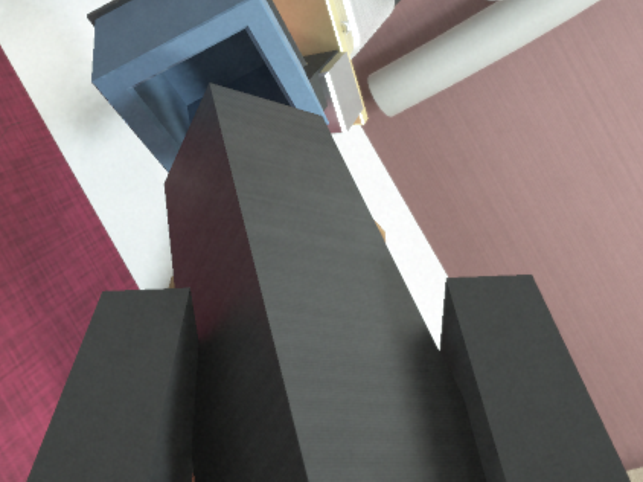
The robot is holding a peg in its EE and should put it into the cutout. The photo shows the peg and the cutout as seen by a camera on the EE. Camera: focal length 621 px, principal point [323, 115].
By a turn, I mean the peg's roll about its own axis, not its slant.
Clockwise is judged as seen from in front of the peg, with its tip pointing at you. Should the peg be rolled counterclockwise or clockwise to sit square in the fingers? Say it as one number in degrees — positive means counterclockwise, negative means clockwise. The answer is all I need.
-29

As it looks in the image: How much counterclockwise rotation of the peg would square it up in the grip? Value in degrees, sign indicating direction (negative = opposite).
29
